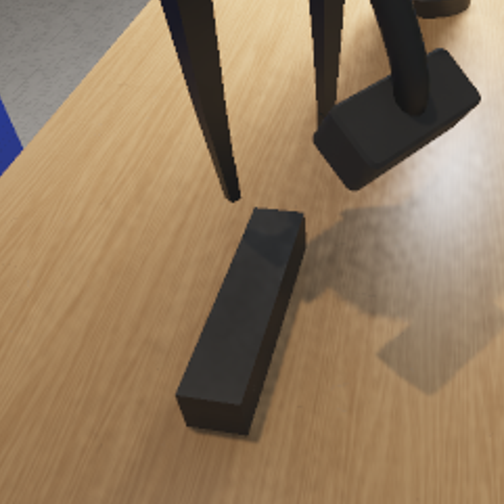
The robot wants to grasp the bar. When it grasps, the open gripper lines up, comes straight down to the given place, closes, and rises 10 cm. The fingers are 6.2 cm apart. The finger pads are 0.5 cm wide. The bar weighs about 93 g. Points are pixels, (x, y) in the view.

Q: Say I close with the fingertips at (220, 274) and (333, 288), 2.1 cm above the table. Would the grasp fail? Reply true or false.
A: false
